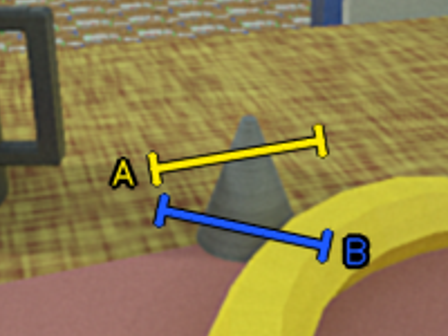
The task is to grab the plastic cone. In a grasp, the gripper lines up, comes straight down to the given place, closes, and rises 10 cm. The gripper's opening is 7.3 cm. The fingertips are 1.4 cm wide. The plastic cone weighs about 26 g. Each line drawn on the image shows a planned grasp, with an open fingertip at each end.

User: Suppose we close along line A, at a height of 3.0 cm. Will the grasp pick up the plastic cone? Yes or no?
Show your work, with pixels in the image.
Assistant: Open fingertips: [154, 168] and [320, 140]
Way in: clear.
The fingers overlap it by 1.1 cm from their tips.
They meet a corner or a slope.
That's too steep for friction to hold.
Answer: No
